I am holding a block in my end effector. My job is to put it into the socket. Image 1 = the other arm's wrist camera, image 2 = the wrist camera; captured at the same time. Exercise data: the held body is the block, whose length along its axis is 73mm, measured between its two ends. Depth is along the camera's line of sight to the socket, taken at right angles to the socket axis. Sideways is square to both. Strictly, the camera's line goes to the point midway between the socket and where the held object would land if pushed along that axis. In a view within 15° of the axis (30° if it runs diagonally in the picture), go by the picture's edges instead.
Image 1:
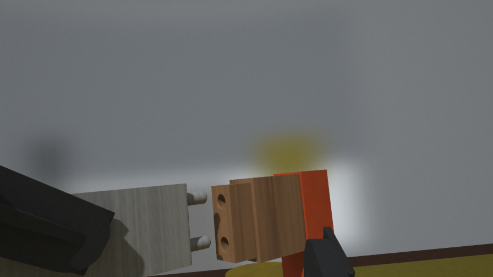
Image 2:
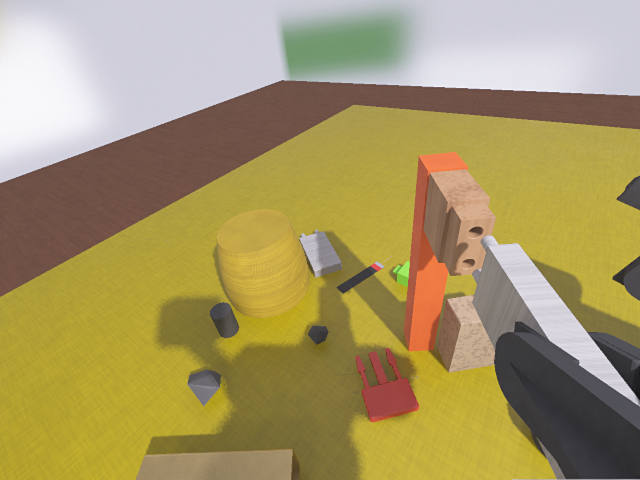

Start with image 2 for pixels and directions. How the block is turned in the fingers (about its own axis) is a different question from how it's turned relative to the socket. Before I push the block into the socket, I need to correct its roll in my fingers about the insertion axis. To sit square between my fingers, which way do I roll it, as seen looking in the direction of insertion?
Clockwise
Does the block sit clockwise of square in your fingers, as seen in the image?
No
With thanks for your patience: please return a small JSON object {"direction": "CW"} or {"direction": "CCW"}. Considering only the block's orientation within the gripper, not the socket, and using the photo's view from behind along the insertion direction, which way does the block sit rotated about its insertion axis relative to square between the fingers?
{"direction": "CCW"}
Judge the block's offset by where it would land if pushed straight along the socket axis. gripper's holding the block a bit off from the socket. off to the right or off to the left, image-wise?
to the right
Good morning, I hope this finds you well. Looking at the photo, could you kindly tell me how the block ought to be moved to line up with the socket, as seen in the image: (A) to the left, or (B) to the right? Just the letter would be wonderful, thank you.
A
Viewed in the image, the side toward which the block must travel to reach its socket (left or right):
Left
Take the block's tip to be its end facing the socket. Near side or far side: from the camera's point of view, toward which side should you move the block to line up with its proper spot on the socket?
Far side
